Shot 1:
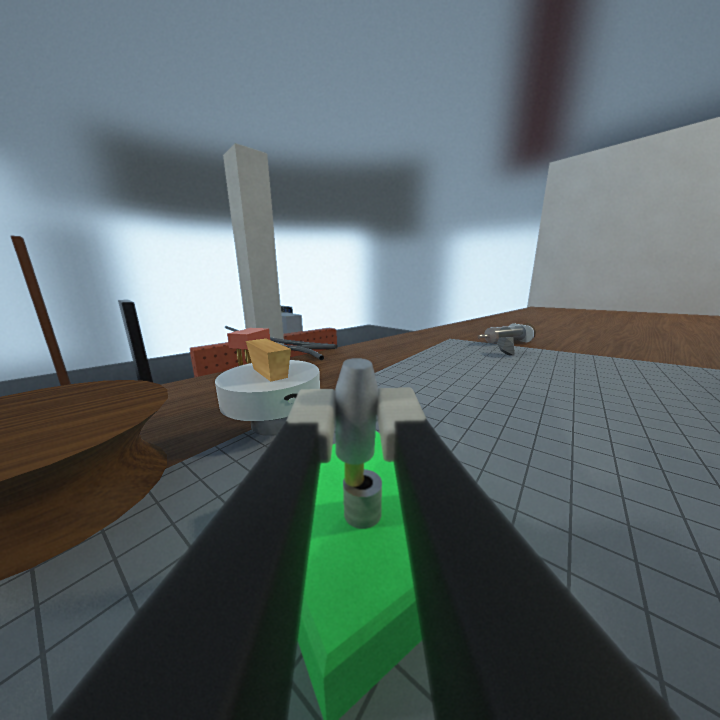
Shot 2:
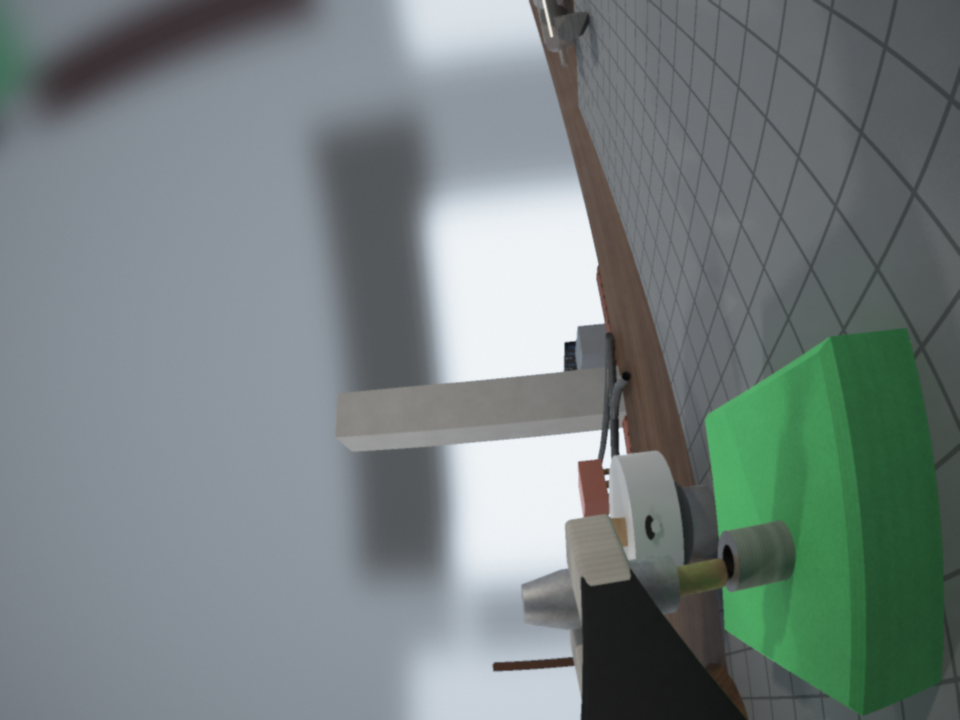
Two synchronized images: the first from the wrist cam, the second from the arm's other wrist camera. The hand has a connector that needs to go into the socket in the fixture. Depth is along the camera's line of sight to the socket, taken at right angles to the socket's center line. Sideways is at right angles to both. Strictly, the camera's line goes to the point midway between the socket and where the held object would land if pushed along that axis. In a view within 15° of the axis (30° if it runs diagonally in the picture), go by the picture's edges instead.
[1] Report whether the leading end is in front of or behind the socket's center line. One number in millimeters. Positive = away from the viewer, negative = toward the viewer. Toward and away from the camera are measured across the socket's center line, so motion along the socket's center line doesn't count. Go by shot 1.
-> 0
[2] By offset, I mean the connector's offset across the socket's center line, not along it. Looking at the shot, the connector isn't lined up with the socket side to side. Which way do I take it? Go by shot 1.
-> Right
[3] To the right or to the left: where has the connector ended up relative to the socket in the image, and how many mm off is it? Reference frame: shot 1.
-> To the left, 3 mm
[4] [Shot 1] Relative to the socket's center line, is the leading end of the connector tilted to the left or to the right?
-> Left
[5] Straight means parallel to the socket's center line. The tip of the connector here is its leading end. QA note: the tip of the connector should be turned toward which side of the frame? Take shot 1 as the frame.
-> Right
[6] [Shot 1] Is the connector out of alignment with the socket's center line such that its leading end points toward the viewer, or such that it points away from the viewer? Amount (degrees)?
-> Away, 5°
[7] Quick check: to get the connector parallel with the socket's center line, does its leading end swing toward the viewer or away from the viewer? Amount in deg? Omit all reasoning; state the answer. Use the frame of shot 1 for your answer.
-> Toward, 5°
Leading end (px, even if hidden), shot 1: (353, 481)
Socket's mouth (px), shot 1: (362, 482)
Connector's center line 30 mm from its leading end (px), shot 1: (356, 389)
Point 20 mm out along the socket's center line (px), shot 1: (361, 420)
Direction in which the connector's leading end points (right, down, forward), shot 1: [-0.03, 0.93, 0.36]
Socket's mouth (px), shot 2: (728, 561)
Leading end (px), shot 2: (725, 571)
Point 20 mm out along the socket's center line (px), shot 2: (620, 578)
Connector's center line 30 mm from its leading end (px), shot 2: (564, 599)
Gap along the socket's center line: 0 mm
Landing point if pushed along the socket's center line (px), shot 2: (726, 571)
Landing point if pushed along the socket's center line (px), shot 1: (353, 482)
